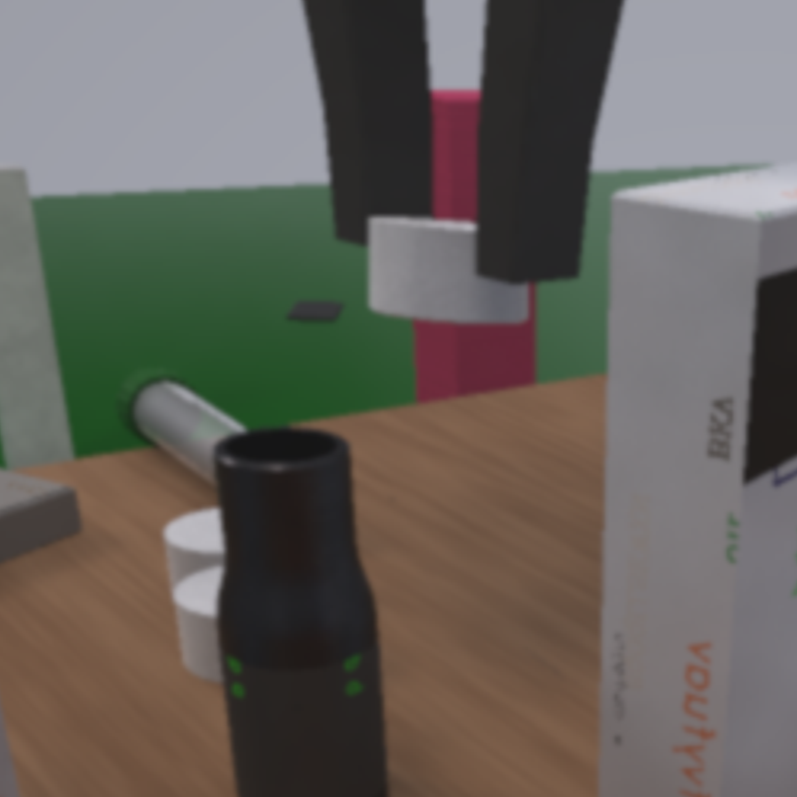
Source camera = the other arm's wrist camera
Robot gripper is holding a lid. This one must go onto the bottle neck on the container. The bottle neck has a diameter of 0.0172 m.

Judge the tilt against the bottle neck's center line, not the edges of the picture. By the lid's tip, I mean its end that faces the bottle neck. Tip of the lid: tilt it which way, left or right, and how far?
3.0° to the right

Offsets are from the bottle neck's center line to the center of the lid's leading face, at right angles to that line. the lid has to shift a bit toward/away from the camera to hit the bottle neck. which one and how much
toward, 32.1 mm

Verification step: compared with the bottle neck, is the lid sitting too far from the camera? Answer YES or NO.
YES

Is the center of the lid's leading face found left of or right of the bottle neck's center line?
right

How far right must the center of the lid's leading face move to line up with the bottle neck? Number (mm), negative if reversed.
-23.7

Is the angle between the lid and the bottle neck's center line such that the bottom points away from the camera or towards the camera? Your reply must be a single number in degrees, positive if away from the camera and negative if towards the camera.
-6.9

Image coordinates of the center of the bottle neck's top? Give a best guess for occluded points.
(281, 445)

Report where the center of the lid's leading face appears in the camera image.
(449, 314)

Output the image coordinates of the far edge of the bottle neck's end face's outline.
(284, 425)

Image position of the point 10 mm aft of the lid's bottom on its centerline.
(450, 245)

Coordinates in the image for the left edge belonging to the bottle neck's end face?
(211, 446)

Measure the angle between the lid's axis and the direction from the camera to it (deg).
84.2

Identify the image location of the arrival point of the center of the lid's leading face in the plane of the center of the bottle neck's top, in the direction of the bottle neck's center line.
(451, 378)
